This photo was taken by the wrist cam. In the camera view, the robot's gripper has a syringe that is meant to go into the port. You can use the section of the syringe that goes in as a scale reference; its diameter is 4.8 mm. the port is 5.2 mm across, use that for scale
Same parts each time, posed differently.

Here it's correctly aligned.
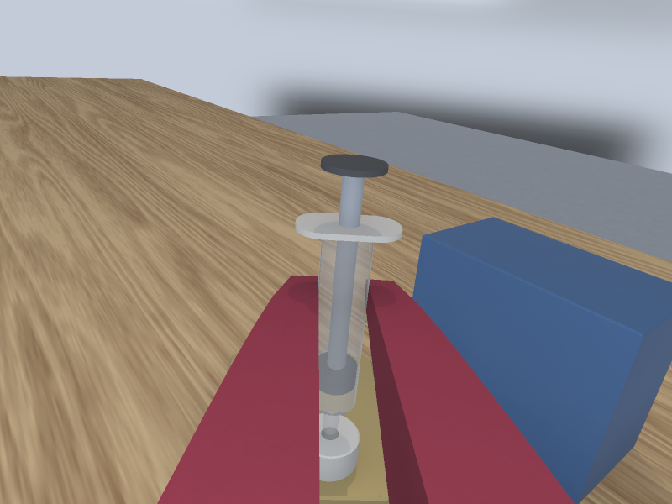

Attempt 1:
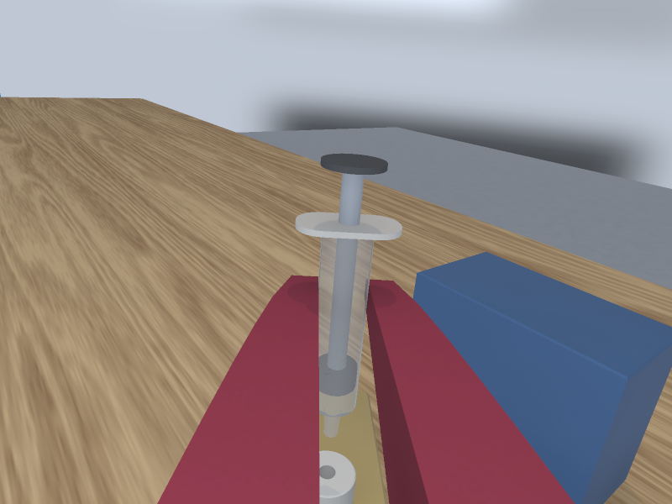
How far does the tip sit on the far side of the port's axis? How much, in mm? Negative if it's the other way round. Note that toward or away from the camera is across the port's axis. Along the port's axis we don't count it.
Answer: 0.0

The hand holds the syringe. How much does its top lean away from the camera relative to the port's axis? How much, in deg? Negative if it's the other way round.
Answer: 0

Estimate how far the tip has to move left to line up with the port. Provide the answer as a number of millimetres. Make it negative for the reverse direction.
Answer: 0.0
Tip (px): (330, 432)

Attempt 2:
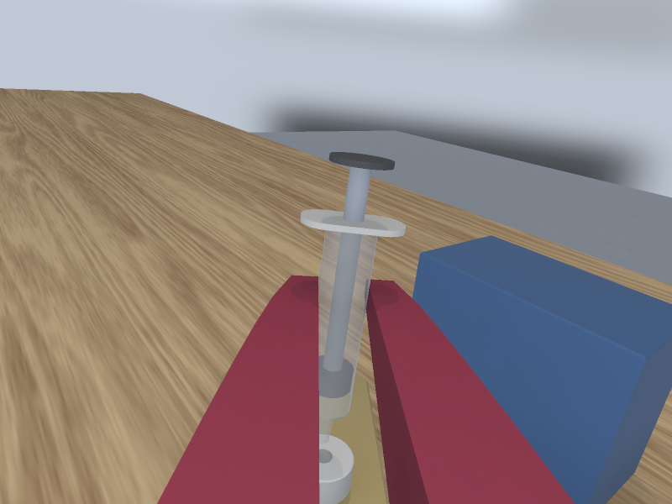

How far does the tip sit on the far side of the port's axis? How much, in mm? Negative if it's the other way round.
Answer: 1.5

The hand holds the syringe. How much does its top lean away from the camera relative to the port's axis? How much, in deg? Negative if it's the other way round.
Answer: 4

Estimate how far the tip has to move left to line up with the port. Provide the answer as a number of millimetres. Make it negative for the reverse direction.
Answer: -0.9
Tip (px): (321, 439)

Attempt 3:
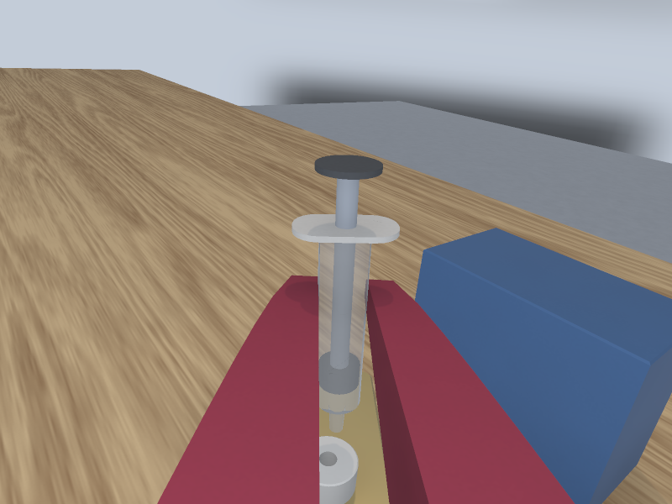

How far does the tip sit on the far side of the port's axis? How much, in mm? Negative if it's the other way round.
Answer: 6.5

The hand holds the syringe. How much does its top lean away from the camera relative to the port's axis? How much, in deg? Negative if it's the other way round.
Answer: 0

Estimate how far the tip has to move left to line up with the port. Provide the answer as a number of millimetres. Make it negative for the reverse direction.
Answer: 1.5
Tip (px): (336, 427)

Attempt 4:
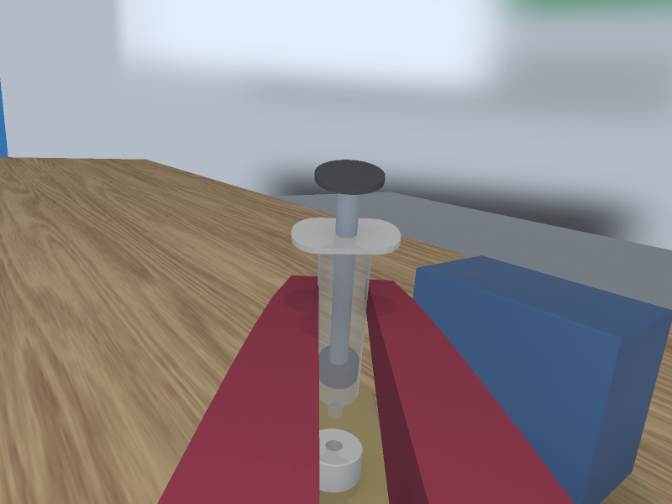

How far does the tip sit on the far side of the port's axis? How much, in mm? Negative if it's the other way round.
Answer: 2.8

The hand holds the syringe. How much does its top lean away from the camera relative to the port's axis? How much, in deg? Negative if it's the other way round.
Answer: -18

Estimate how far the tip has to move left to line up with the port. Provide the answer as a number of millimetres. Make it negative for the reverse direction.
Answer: -0.4
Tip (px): (335, 414)

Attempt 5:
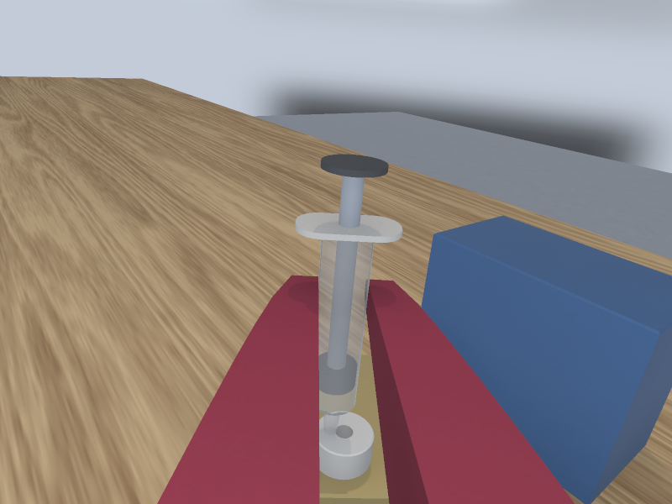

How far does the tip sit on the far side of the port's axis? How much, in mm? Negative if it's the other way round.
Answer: -0.4

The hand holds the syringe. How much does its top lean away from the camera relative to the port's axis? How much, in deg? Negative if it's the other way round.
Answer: 0

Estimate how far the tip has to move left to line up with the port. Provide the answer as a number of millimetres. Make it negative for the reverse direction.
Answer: -4.2
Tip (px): (330, 429)

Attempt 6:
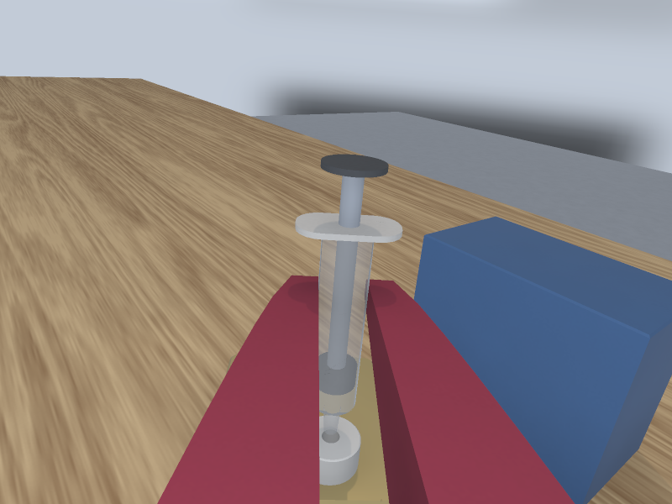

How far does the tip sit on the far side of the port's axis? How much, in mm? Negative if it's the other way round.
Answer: 2.1

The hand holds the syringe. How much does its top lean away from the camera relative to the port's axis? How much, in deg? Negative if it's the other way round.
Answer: 0

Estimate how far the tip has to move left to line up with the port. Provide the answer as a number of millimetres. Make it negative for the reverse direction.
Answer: -0.3
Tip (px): (330, 429)
